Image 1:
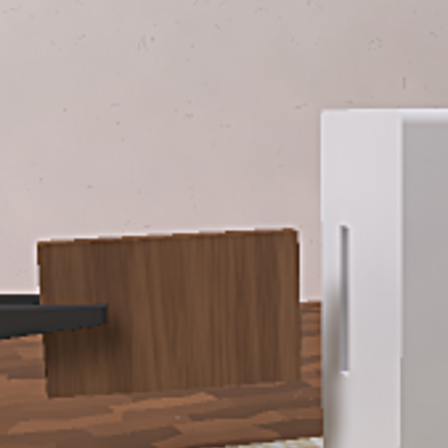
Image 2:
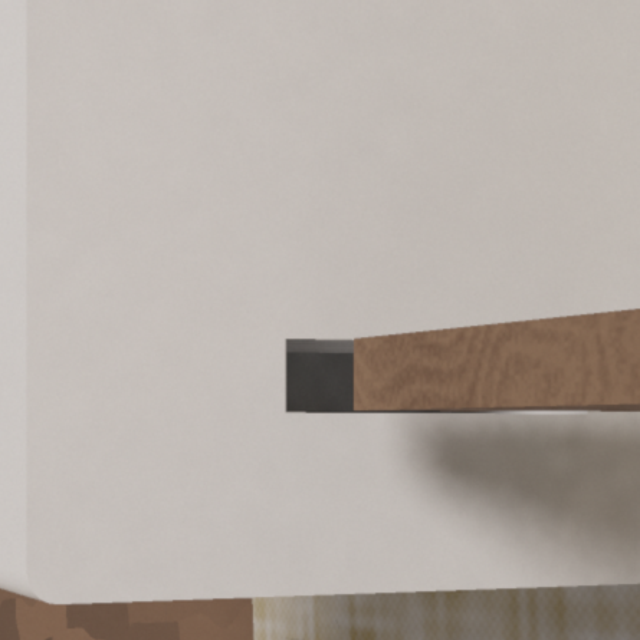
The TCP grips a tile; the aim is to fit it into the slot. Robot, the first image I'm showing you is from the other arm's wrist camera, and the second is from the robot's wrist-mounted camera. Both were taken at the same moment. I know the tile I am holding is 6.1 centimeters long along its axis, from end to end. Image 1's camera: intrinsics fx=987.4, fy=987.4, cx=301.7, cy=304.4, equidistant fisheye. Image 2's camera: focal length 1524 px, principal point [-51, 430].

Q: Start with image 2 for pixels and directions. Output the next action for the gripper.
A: It's lined up and straight, so push it straight in.
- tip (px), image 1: [297, 304]
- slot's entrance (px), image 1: [344, 301]
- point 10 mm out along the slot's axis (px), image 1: [305, 304]
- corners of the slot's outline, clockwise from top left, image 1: [340, 224], [348, 228], [349, 379], [340, 371]
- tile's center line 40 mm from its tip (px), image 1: [131, 314]
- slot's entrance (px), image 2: [441, 377]
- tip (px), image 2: [513, 376]
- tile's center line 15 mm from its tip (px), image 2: [622, 370]
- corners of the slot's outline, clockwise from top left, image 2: [285, 338], [587, 344], [587, 413], [285, 412]
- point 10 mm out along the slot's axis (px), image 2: [501, 374]
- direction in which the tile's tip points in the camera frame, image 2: [-0.30, 0.00, 0.95]
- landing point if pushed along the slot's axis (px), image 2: [441, 380]
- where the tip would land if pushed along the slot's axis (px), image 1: [344, 301]
